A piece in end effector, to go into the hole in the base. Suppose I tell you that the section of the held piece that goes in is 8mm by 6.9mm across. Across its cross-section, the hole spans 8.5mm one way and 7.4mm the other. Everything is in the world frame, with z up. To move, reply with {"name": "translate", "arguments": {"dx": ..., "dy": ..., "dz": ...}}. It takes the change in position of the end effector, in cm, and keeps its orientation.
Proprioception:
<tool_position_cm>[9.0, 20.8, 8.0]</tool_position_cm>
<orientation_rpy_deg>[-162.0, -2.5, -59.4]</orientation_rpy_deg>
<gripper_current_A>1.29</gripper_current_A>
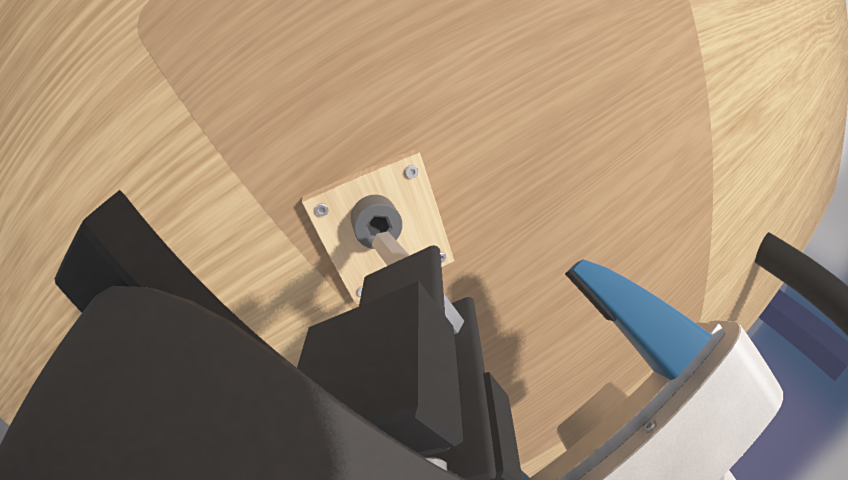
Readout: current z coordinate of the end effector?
8.0 cm
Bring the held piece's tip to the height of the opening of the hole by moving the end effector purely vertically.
{"name": "translate", "arguments": {"dx": 0.0, "dy": 0.0, "dz": -1.0}}
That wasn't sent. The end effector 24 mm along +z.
{"name": "translate", "arguments": {"dx": 0.0, "dy": 0.0, "dz": 2.4}}
